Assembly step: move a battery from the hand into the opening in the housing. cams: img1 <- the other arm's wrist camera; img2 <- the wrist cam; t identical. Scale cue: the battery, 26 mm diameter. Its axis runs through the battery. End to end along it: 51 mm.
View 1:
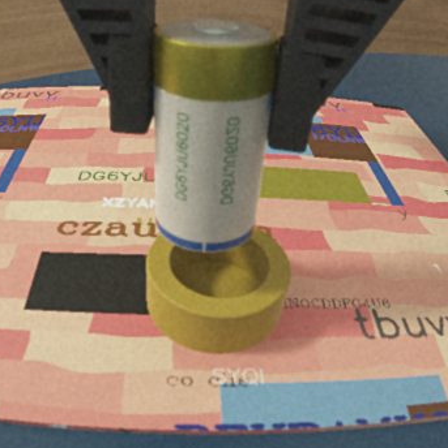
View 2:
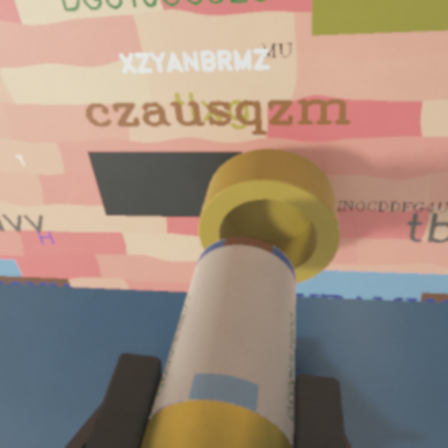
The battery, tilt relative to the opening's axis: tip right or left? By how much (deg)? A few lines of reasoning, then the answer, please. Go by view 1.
Tip at (205, 220)
50 mm back along its center line: (216, 30)
If it were straight, that would be at (221, 32)
The difference has a component of 5.2 px left
At about 4.85 px/mm, that's 5.2 / 4.85 = 1.1 mm
Its rear end leans asin(1.1 / 50) = 1° that way, so its tip points right
=> Right, 1 degree
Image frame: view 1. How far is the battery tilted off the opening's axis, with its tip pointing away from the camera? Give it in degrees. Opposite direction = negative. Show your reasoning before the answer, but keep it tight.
If it were straight, the battery would be seen about 52° from end-on
It's seen about 53° from end-on
Its rear end leans 53 - 52 = 1° away from the camera, so its tip points toward the camera
=> -1
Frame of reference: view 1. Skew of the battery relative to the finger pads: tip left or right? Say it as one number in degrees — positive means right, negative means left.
2
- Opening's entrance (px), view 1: (219, 260)
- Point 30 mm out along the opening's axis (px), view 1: (230, 170)
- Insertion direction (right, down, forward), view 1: [-0.03, 0.74, 0.67]
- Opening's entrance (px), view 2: (267, 238)
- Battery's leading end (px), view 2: (245, 274)
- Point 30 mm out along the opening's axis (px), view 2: (260, 334)
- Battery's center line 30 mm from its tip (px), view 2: (226, 393)
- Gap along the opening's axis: 13.8 mm
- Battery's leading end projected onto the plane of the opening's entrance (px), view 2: (250, 236)
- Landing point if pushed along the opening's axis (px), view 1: (201, 259)
